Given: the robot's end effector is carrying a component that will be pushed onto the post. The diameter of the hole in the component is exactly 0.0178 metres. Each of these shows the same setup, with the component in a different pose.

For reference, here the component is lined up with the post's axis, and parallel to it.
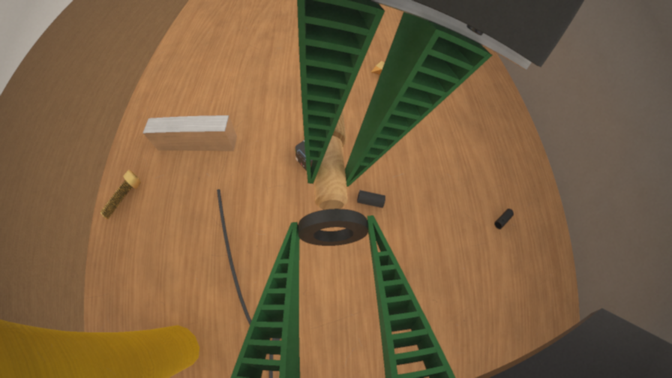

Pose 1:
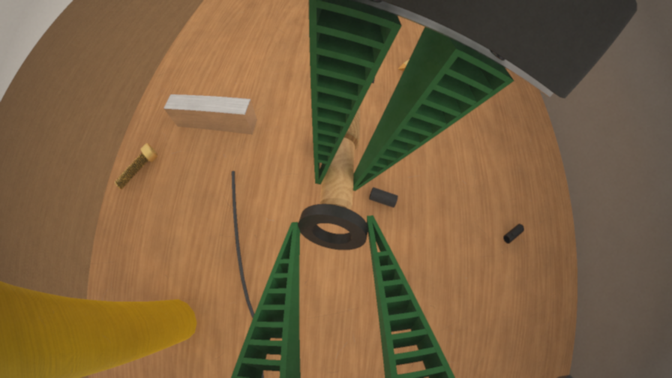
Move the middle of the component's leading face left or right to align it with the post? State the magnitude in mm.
right, 0.2 mm

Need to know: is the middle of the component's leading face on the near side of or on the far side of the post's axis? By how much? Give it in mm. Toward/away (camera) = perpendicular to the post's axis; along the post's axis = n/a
near side, 1.7 mm

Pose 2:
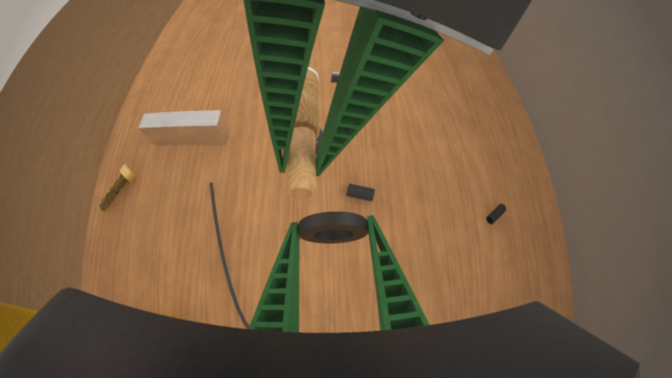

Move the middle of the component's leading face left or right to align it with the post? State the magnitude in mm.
left, 14.7 mm

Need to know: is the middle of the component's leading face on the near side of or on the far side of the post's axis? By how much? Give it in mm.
near side, 1.8 mm

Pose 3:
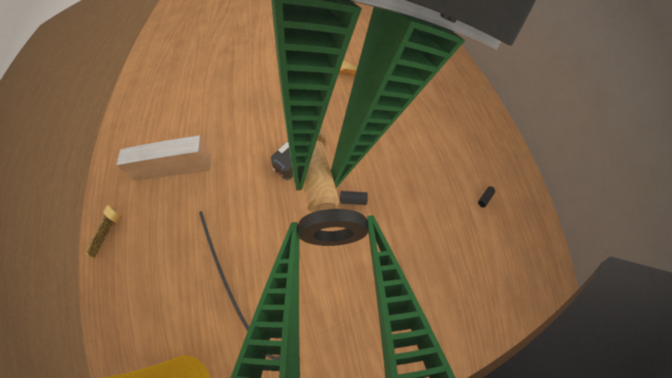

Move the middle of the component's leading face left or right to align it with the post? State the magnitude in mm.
left, 2.1 mm

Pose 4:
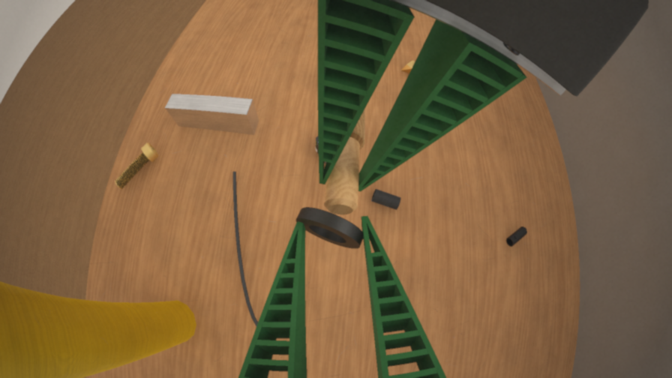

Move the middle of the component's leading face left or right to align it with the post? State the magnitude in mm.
right, 3.2 mm

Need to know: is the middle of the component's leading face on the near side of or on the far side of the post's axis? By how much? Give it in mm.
far side, 1.8 mm

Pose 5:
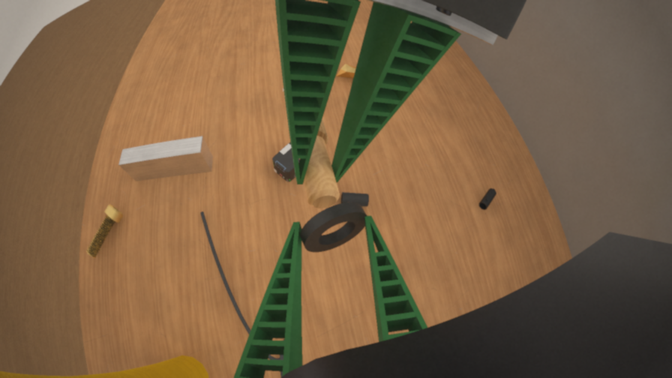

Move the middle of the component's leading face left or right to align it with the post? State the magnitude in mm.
left, 0.8 mm

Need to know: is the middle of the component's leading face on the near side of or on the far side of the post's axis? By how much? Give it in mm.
far side, 0.8 mm

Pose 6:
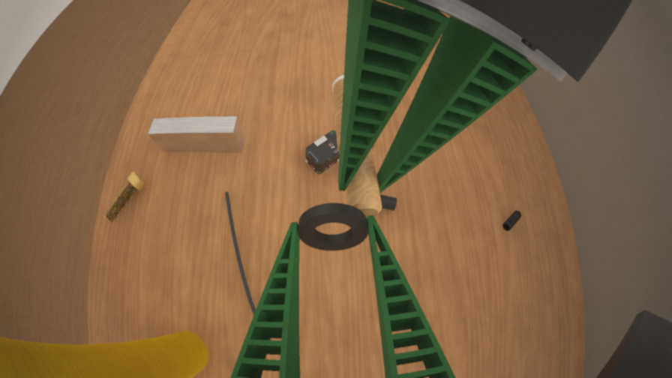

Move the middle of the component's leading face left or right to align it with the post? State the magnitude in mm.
right, 15.0 mm

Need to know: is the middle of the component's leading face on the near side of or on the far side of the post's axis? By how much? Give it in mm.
far side, 0.5 mm
